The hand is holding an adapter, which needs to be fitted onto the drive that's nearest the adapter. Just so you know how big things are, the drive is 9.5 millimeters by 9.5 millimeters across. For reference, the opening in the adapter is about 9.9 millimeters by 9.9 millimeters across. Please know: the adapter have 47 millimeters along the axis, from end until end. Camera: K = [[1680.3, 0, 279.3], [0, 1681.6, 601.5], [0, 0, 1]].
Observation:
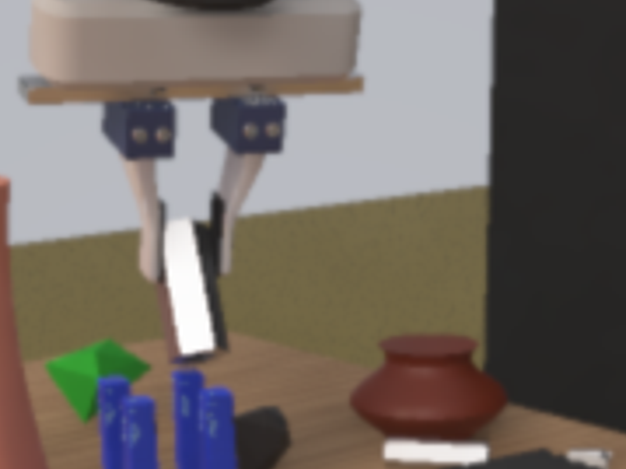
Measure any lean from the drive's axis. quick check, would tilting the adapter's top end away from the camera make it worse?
yes
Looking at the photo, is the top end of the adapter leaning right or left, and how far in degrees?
Left, 8°
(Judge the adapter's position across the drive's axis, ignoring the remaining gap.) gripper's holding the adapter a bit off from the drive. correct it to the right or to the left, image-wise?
to the left
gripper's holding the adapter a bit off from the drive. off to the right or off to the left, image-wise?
to the right
